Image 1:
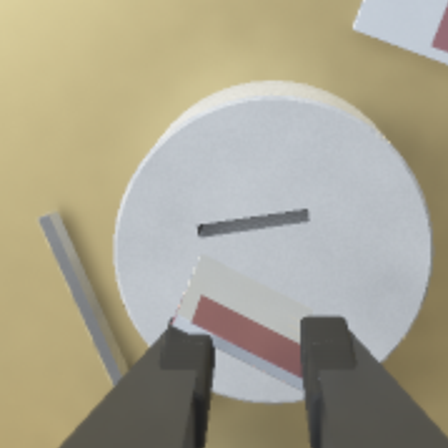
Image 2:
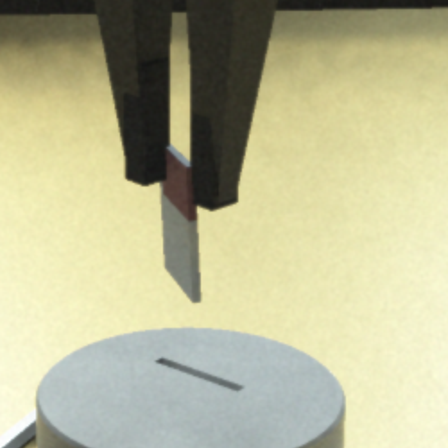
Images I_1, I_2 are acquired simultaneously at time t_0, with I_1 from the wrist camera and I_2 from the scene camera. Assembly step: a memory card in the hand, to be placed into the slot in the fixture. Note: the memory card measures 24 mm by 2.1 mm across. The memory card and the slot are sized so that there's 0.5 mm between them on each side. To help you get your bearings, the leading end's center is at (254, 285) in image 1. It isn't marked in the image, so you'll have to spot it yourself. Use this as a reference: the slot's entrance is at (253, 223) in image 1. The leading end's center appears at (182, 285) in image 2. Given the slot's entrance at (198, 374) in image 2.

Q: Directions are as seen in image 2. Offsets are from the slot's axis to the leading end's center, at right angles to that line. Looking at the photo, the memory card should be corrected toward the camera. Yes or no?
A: No
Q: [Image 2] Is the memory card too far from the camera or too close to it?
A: Too close to the camera, by 4.4 mm.
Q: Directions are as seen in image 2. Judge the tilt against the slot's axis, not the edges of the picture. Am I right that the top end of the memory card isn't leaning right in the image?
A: Yes
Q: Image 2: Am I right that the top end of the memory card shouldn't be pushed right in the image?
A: No
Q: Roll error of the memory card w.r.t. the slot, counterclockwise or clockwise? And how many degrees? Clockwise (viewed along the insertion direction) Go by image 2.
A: Clockwise, 35.9°
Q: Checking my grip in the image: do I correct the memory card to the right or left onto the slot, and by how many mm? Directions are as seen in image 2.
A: Right, 3.7 mm
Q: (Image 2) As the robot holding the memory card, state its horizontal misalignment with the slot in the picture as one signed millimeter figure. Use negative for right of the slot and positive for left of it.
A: +3.7 mm
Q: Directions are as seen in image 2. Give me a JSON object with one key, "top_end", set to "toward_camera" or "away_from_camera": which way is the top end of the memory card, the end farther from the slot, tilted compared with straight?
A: {"top_end": "away_from_camera"}
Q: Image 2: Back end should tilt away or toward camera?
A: toward
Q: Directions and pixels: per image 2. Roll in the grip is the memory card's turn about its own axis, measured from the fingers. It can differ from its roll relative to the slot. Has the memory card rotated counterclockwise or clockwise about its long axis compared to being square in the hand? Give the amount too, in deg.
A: Clockwise, 27.0°
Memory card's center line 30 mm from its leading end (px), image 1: (242, 349)
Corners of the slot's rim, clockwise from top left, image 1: (196, 225), (308, 208), (310, 221), (198, 238)
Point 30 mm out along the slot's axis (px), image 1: (250, 265)
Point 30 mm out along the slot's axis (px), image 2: (198, 258)
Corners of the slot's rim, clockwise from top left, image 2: (154, 361), (162, 357), (245, 386), (237, 391)
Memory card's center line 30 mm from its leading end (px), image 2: (176, 160)
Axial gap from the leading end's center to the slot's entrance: 25.1 mm
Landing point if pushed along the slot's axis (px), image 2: (183, 382)
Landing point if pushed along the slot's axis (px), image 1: (256, 248)
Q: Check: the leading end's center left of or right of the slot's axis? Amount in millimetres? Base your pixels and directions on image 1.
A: Right, 1.1 mm
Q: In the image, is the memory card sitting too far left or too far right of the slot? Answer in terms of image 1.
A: Right
